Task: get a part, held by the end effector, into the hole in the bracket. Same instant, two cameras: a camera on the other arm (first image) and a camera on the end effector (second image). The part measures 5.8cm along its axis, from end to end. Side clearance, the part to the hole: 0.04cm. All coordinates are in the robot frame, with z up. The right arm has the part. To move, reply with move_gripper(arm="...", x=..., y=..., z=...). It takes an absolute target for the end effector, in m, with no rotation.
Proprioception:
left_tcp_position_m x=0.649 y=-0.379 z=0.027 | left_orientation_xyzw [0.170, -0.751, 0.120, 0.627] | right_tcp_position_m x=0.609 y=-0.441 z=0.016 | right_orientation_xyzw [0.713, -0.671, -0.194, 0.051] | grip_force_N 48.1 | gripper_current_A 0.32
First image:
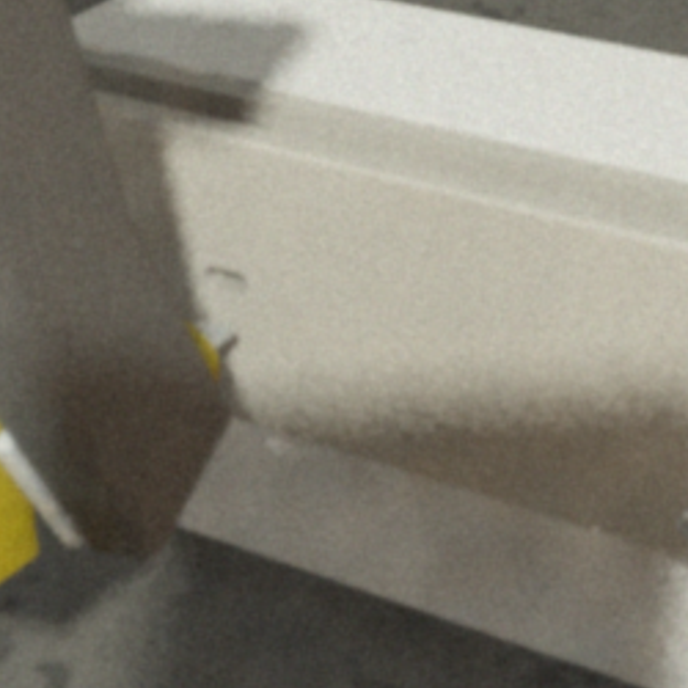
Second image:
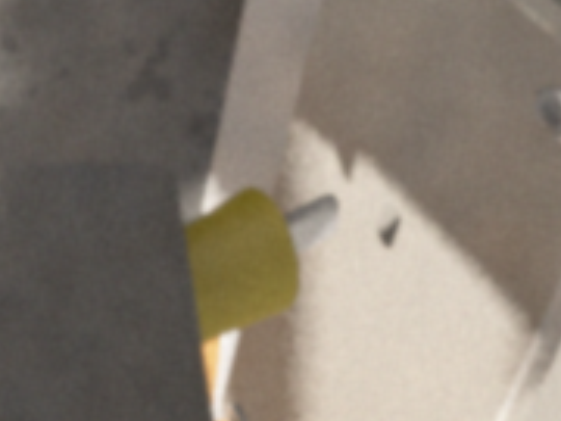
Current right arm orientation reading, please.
[0.713, -0.671, -0.194, 0.051]
